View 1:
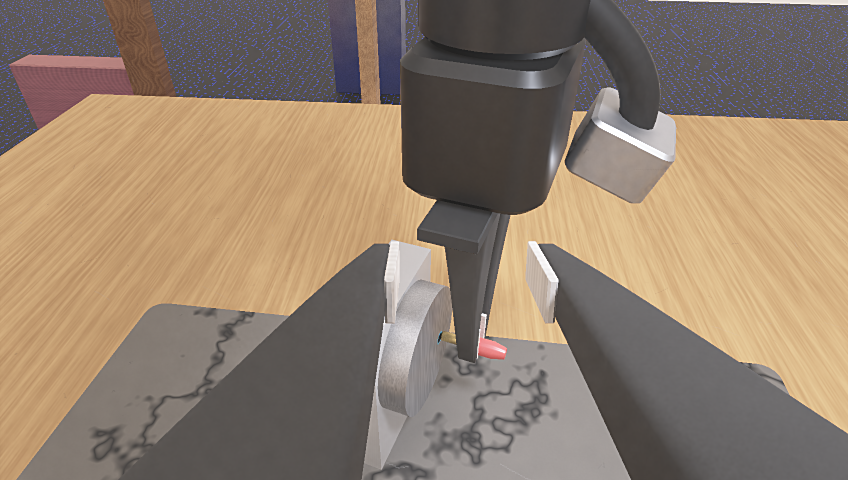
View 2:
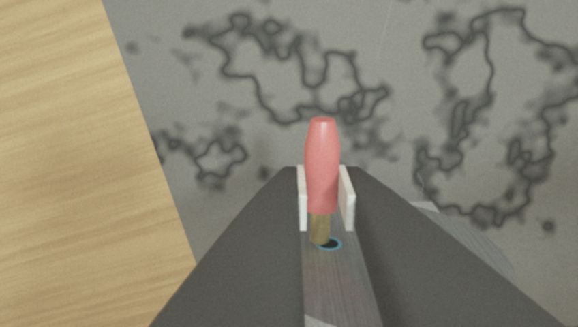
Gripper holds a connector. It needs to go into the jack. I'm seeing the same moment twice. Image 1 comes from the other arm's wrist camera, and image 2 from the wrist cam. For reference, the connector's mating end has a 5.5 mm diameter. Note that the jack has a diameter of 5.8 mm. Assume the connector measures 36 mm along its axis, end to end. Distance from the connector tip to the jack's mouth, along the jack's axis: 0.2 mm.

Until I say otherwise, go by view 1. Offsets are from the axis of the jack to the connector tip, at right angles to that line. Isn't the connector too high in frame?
Yes
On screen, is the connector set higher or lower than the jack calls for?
higher
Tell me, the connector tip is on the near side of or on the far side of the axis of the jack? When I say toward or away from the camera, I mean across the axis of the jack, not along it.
far side
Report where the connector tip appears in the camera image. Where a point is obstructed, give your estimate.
(441, 335)
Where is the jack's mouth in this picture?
(439, 337)
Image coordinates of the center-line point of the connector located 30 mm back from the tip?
(494, 350)
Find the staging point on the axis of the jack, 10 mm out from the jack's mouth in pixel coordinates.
(457, 342)
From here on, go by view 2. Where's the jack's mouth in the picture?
(328, 243)
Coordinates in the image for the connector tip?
(319, 242)
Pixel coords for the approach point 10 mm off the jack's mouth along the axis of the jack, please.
(329, 211)
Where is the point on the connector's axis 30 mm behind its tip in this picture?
(322, 141)
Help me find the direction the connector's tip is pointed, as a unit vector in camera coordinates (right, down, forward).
[0.00, 0.94, 0.33]
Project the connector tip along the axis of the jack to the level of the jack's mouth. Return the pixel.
(319, 242)
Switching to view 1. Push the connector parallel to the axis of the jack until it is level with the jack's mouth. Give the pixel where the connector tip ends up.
(441, 335)
